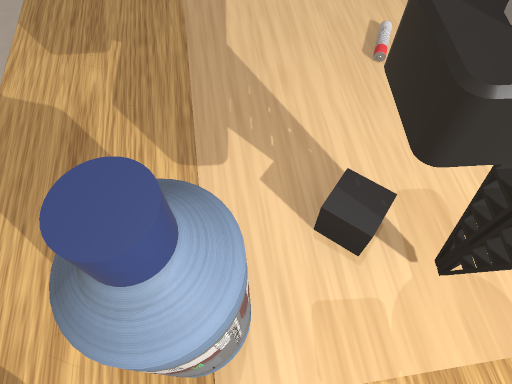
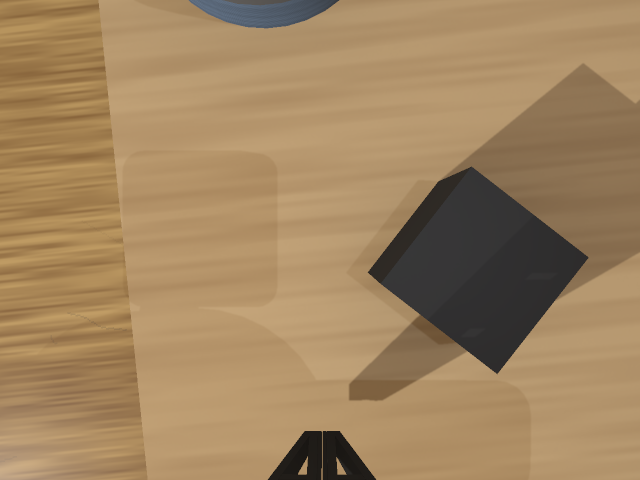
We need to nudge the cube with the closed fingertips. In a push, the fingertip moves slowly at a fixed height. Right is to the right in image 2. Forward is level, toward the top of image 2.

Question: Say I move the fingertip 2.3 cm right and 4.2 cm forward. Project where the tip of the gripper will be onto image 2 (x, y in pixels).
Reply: [408, 279]

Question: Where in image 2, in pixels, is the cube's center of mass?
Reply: [464, 265]

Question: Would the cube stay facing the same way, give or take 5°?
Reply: No.
